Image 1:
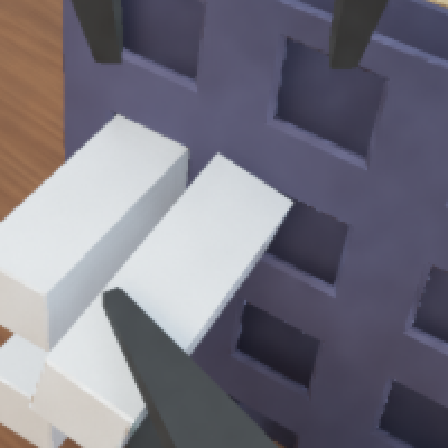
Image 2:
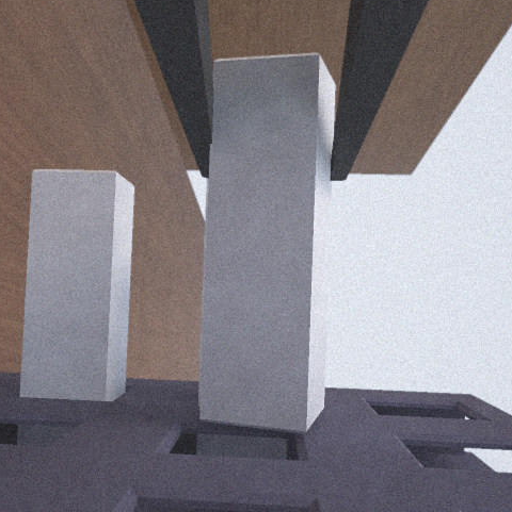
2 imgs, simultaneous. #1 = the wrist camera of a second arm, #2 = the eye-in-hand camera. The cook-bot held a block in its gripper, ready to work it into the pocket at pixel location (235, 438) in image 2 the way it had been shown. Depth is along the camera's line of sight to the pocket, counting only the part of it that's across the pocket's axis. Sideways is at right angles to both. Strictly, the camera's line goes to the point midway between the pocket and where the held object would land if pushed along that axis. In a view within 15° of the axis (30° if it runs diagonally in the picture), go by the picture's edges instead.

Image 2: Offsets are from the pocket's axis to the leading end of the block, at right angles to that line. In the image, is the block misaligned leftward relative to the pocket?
No
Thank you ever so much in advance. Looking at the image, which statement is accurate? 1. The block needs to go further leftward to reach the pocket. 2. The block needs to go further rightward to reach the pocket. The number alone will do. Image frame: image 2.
1
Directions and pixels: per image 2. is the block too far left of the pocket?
no
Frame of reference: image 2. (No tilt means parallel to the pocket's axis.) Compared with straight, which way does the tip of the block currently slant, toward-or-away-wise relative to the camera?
Away from the camera
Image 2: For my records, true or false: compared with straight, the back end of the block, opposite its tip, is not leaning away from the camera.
True
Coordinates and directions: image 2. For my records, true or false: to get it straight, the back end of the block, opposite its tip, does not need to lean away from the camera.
False
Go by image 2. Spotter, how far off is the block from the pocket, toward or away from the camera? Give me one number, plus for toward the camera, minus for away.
-15.8 mm
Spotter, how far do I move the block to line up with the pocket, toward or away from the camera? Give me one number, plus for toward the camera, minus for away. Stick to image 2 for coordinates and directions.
+15.8 mm
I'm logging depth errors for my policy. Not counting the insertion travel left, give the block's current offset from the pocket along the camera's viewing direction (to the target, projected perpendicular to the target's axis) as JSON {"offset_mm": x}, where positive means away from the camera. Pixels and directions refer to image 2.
{"offset_mm": 15.8}
